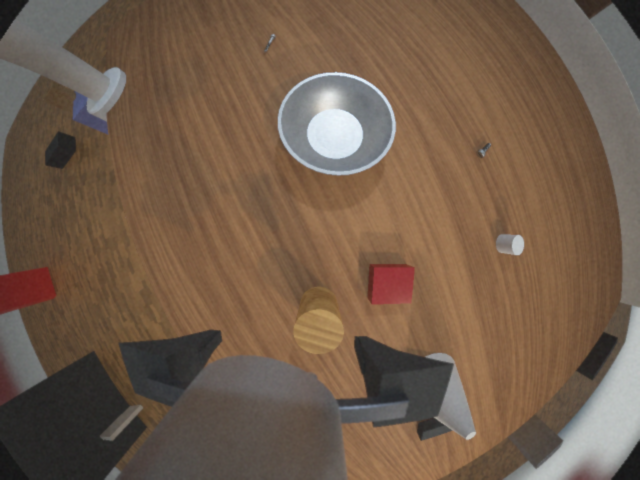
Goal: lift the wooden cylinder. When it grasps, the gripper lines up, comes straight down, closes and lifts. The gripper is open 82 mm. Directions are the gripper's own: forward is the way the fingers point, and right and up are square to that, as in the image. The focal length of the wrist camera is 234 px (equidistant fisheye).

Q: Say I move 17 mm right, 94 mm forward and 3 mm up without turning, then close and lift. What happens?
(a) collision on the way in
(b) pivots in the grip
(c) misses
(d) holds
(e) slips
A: d

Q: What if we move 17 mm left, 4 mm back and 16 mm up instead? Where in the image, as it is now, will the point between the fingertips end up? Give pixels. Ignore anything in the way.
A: [254, 316]

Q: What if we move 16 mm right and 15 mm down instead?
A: [312, 363]

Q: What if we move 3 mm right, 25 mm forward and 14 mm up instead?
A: [294, 305]

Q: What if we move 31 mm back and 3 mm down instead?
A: [277, 375]
